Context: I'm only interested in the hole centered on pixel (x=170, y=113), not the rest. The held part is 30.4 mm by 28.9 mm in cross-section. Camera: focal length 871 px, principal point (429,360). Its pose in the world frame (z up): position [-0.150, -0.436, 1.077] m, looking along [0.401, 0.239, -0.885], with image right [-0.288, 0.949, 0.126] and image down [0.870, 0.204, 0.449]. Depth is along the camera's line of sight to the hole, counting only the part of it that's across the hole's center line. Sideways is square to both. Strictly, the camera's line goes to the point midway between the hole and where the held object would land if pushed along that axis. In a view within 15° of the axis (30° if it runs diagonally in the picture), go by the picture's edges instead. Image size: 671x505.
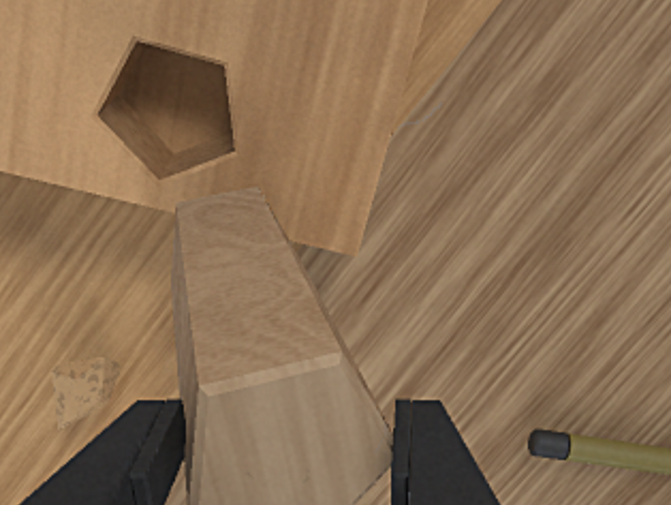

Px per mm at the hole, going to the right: 4.8
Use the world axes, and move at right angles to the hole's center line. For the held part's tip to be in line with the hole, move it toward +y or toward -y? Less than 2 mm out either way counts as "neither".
-y
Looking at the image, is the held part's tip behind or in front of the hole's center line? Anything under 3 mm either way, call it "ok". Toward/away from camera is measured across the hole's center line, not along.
Behind
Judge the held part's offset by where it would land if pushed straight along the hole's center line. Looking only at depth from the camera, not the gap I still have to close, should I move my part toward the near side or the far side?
Toward the near side.
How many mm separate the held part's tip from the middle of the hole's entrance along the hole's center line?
Can't tell exactly when looking along the axis: probably 0 to 7 mm. A side view would help.
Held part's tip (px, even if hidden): (229,246)
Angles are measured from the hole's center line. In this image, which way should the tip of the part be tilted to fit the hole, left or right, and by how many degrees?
Right, 7.0 degrees
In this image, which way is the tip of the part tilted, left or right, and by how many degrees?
Left, 7.0 degrees
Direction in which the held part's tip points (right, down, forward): [-0.28, -0.39, 0.88]
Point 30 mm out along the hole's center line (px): (149,143)
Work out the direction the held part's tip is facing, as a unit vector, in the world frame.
[0.09, -0.14, -0.99]
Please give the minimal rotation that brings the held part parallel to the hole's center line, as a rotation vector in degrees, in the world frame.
[8, 5, 0]
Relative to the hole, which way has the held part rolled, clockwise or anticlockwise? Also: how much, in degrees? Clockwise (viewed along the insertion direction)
24.1° anticlockwise
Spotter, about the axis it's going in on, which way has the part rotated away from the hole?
Counterclockwise
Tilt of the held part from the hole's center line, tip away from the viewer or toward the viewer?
Away
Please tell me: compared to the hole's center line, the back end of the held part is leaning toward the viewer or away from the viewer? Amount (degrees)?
6.7° toward
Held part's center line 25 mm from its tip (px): (239,278)
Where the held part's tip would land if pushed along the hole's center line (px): (230,241)
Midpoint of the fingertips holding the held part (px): (291,421)
